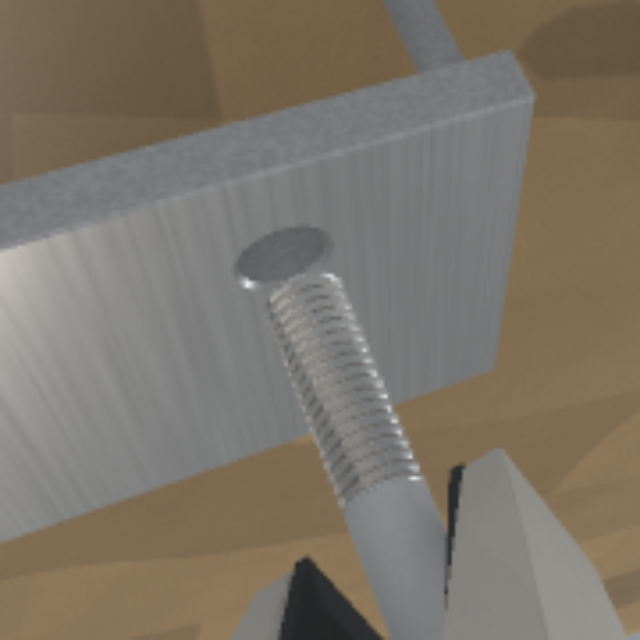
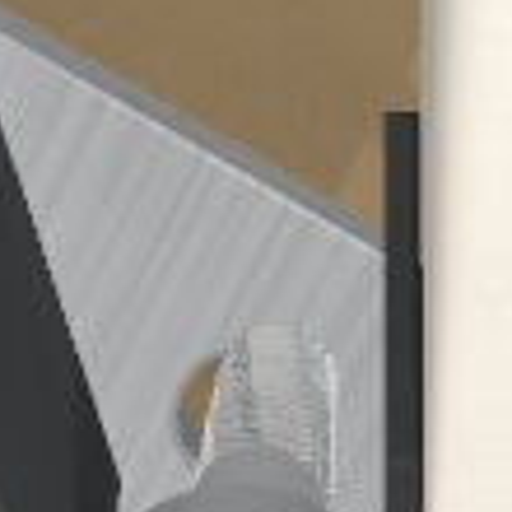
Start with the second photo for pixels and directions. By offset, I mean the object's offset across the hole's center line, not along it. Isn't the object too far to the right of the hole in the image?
Yes
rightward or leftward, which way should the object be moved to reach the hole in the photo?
leftward
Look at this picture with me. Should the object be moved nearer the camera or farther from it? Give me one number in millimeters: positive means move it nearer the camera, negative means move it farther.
-6.4 mm
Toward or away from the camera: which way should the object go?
Away from the camera
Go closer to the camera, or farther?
Farther.
